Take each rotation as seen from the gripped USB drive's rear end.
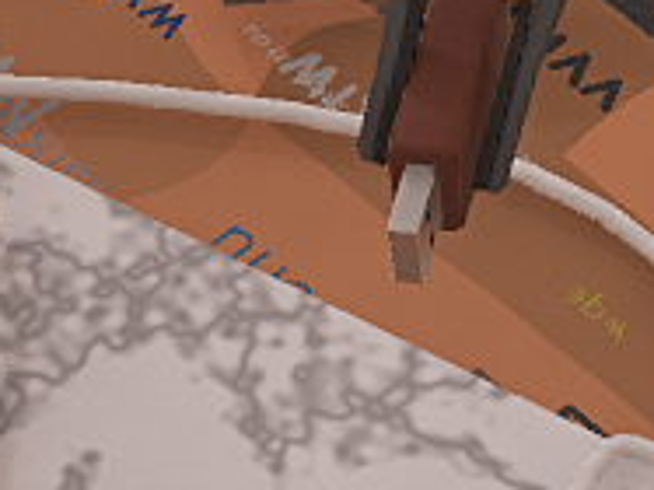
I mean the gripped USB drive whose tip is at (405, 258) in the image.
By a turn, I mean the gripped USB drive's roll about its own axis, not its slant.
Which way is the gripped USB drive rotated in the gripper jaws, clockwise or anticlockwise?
clockwise
